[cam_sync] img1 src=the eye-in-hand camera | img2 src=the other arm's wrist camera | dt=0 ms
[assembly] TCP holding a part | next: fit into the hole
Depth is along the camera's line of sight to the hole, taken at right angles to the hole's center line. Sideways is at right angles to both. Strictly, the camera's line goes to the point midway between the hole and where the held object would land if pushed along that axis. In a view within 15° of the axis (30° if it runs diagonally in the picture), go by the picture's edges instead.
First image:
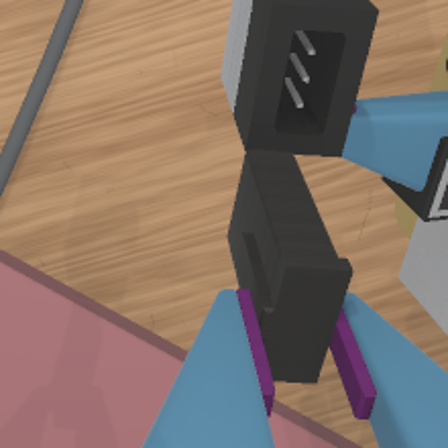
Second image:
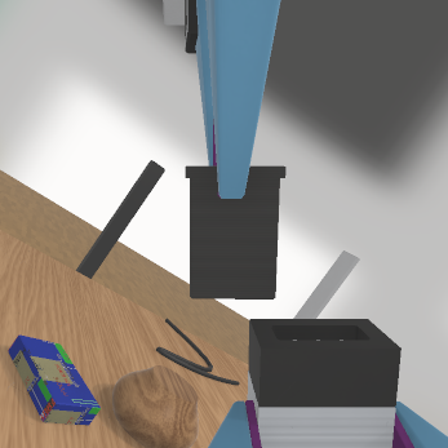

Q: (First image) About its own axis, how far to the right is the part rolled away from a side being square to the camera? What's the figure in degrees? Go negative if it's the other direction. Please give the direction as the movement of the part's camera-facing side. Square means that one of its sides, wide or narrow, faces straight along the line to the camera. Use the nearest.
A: 25
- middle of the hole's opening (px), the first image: [308, 84]

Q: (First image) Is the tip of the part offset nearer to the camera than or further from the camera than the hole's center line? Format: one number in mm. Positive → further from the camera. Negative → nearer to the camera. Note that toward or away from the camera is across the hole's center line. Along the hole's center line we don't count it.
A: 10.6
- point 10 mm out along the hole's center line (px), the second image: [322, 278]
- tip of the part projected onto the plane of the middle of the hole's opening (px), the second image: [231, 321]
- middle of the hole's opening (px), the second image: [318, 332]
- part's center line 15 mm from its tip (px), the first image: [283, 272]
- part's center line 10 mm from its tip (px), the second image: [232, 241]
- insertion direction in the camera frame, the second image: [0.00, 0.98, 0.19]
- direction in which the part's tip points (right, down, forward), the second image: [0.00, 0.98, 0.19]

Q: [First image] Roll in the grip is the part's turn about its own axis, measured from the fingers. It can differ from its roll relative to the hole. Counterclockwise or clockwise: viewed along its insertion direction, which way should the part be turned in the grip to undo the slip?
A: It should be turned counterclockwise in the grip.

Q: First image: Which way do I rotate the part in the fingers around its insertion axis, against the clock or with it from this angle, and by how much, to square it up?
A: Against the clock, 4°
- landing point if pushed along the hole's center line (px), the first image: [251, 173]
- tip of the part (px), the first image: [259, 196]
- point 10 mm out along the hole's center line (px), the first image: [329, 122]
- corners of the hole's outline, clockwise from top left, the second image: [270, 325], [356, 325], [372, 340], [277, 340]
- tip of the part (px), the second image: [231, 294]
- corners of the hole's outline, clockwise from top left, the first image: [293, 29], [347, 32], [322, 136], [272, 133]

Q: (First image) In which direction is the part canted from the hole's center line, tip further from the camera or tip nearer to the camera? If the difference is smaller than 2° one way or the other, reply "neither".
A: neither

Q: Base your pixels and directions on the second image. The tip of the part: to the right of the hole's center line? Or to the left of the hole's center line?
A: left

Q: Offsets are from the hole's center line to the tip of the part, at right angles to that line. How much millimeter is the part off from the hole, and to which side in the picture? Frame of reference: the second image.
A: 15.9 mm to the left
